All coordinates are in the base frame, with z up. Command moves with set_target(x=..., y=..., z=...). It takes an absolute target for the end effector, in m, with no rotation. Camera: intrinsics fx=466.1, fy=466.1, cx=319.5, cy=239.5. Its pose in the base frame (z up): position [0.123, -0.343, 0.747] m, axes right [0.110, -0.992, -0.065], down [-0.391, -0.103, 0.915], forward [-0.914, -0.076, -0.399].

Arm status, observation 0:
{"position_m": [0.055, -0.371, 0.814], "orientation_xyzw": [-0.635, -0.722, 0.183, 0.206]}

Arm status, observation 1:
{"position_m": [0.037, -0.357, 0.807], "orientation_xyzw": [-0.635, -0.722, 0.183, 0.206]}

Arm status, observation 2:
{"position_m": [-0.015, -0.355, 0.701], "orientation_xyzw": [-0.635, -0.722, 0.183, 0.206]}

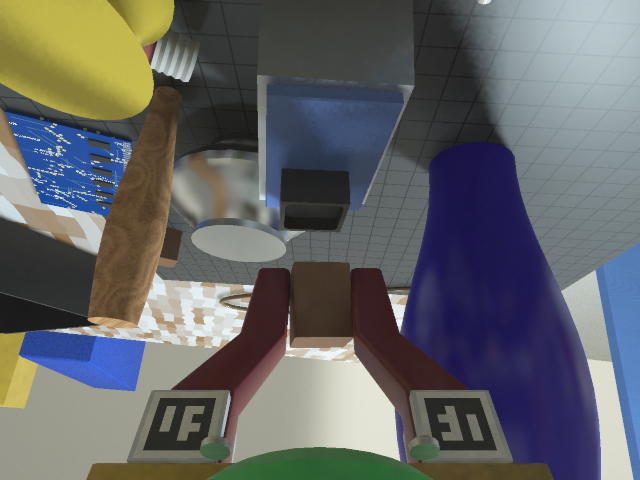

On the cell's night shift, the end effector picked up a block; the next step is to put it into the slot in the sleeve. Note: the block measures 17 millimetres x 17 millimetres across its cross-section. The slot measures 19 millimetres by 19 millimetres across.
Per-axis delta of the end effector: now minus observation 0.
[-0.070, 0.016, -0.113]

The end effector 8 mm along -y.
set_target(x=-0.015, y=-0.363, z=0.701)
